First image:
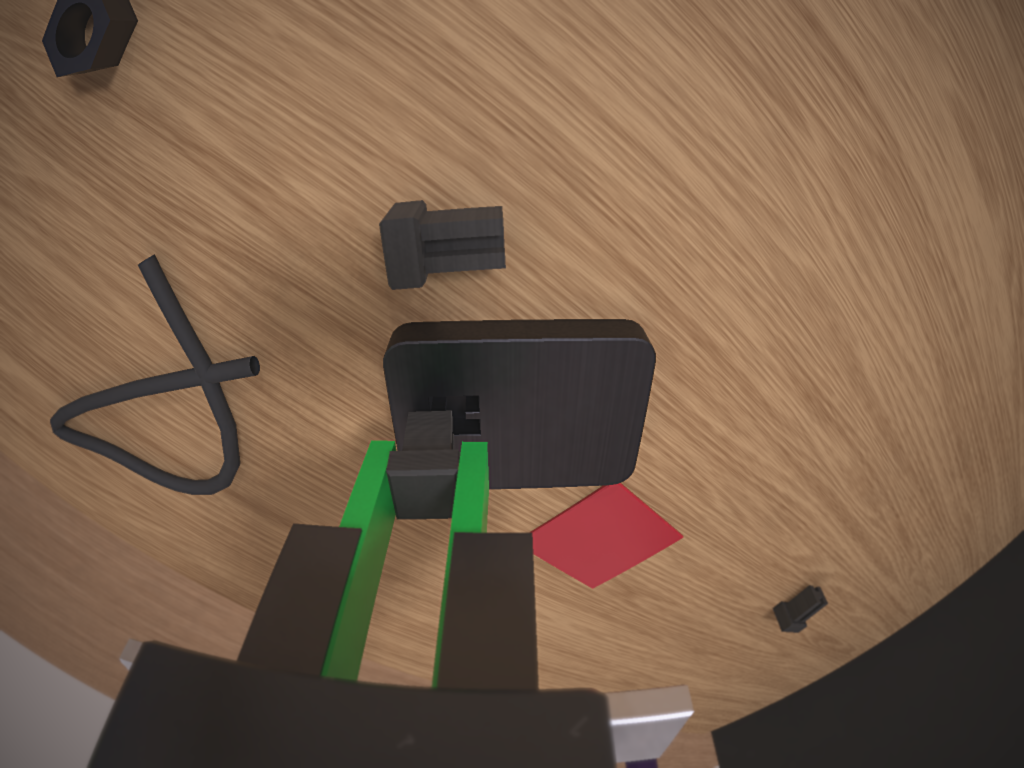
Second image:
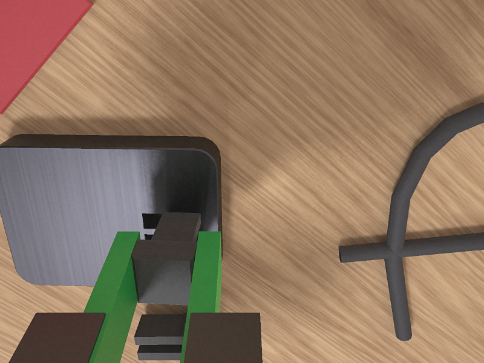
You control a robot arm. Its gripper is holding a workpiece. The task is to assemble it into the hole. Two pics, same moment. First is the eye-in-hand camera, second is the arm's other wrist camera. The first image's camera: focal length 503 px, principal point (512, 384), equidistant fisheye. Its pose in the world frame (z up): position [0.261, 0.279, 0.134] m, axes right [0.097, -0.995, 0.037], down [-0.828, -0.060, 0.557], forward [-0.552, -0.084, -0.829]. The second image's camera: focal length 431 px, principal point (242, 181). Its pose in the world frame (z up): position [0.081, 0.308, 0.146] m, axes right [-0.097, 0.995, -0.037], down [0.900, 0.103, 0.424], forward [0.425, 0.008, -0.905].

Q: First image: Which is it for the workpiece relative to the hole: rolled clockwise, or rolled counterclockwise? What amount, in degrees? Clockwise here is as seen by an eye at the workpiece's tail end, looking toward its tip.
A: 0 degrees

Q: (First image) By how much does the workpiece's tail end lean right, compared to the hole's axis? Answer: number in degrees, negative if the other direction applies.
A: +1

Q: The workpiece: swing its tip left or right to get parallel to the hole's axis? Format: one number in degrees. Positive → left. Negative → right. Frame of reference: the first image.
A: -1

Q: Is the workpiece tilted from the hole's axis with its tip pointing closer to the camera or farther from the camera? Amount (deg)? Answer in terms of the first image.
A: Farther, 2 degrees

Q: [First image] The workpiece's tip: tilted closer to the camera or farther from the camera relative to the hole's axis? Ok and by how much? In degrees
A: Farther, 2 degrees

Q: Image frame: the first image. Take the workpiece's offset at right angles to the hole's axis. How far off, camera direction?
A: 4 mm too far from the camera.

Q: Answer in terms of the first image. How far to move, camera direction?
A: 4 mm toward the camera.

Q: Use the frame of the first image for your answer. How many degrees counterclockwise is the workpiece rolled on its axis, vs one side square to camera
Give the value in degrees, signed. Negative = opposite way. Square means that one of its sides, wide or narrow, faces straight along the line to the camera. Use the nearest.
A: +10
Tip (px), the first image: (432, 428)
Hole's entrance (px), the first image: (455, 416)
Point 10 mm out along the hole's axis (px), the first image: (453, 437)
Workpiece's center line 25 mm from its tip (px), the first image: (426, 485)
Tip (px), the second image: (183, 228)
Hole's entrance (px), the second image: (164, 232)
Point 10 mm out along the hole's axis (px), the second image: (159, 247)
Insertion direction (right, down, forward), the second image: [0.04, -0.42, 0.90]
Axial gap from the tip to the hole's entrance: 2 mm
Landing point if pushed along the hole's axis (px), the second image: (183, 225)
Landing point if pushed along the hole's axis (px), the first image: (432, 424)
